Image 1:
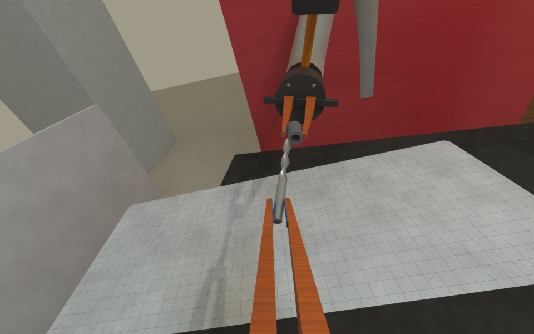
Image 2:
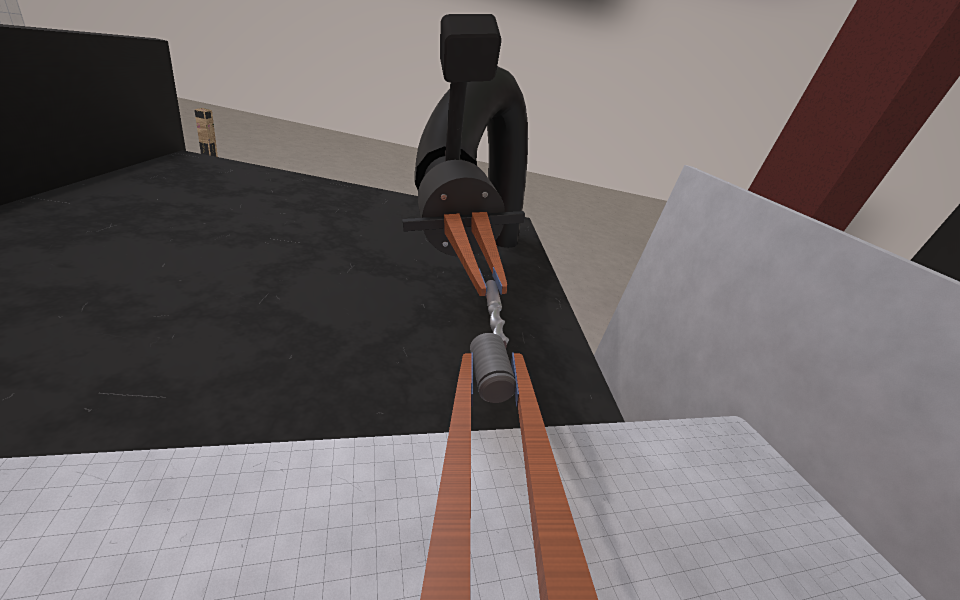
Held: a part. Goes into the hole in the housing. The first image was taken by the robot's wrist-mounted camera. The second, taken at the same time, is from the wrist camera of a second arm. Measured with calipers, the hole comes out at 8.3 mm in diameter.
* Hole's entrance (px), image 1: [295, 138]
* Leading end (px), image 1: [288, 141]
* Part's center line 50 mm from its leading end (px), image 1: [282, 181]
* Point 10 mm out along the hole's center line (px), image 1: [296, 143]
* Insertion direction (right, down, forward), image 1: [0.05, -0.57, 0.82]
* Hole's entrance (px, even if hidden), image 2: [486, 346]
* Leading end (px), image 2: [502, 348]
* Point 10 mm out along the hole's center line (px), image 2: [483, 331]
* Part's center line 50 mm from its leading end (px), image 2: [494, 306]
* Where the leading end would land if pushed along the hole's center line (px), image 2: [502, 349]
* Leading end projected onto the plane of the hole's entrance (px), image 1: [288, 140]
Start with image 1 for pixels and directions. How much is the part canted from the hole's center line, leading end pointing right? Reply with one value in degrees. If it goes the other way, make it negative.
9
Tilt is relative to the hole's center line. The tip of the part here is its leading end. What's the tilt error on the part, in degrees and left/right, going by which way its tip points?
9° right
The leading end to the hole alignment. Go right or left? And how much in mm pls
Right, 7.5 mm
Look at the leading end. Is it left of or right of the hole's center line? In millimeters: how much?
Left, 7.5 mm
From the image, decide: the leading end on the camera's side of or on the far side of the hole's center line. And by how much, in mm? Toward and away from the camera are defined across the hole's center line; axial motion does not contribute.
Far side, 1.6 mm
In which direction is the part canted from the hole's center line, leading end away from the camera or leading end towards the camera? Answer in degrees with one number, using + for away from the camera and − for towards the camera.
-12
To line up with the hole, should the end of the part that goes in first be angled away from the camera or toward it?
away
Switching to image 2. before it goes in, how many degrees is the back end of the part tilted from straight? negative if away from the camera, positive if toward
-15°
